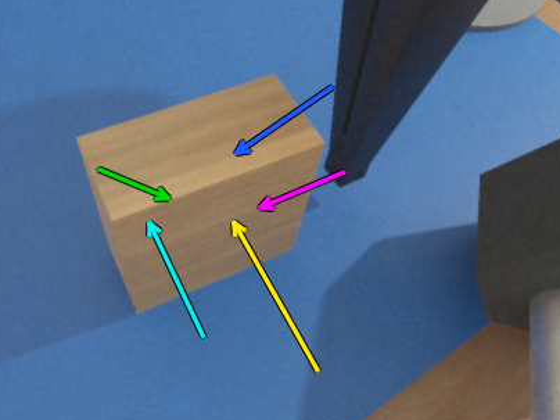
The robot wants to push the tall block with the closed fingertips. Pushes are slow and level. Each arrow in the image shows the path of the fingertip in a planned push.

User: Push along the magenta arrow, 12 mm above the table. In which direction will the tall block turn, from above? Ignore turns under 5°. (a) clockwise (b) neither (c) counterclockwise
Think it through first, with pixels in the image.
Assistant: The push goes from [343, 172] to [260, 207].
In the image, it goes mostly left.
The center of mass is at [201, 202]. Projected to the push's height, it's at [201, 232].
The push's line passes through the center of mass.
Pushing left, through the center of mass, slides it with almost no turn.
Answer: b
